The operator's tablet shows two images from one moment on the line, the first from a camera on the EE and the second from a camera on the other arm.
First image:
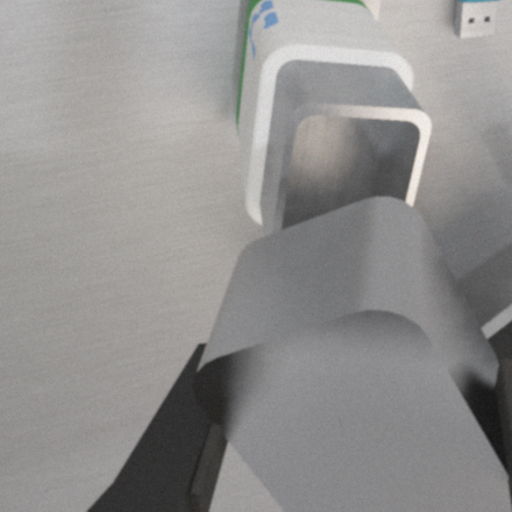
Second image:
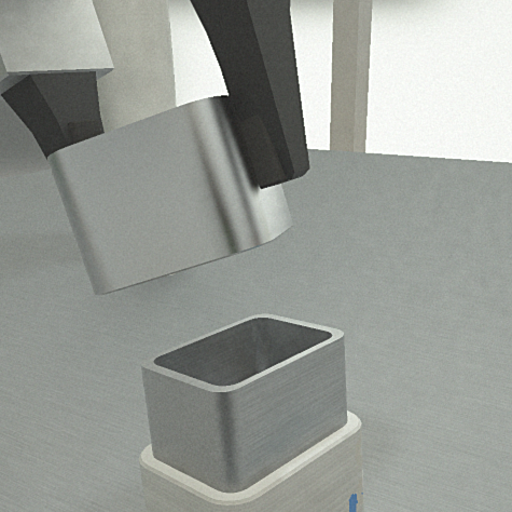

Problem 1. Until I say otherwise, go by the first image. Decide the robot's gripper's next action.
Tilt the held cover's rear end 15.5° right and 4.2° away from the camera, pivoting on its leading end. Turn it 36.0° clockwise, as seen from its rear end. Move the held cover 3.2 mm right and 9.8 mm towards the camera. Then guide it straight on.
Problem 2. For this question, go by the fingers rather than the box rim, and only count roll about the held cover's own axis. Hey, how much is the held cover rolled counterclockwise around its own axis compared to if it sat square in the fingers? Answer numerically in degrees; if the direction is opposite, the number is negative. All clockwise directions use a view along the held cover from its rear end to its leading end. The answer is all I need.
28.1
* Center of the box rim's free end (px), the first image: (347, 197)
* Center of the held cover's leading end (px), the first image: (370, 318)
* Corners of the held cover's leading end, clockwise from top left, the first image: (221, 251), (404, 183), (509, 381), (343, 428)
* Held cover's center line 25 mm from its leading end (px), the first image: (362, 446)
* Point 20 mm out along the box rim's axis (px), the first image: (370, 260)
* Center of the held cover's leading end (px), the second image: (204, 257)
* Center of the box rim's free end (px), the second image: (245, 347)
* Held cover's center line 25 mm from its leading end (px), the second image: (165, 137)
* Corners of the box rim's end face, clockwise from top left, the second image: (132, 363), (261, 311), (351, 332), (222, 396)
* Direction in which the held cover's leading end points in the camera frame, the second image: [0.30, 0.95, 0.13]
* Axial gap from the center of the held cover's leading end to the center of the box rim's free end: 23.3 mm
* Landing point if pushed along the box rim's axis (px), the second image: (215, 363)
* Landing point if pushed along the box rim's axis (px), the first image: (345, 239)
